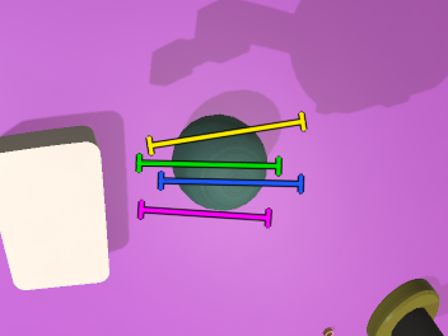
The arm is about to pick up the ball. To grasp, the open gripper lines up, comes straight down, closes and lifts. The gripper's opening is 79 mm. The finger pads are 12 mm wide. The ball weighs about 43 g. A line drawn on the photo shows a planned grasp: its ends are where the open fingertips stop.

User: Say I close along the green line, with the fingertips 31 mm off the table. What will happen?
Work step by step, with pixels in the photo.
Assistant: Open fingertips: [139, 162] and [278, 166]
Way in: clear.
The fingers overlap it by 21 mm from their tips.
Width at the pads: 49 mm
Once gripped, the pads press on it about 10° from head-on.
Weight: about 43 g
Center of mass: [219, 162], 2 mm horizontally from the middle of where it's gripped
The pads can hold that.
Answer: It's held firmly, and lifts cleanly.
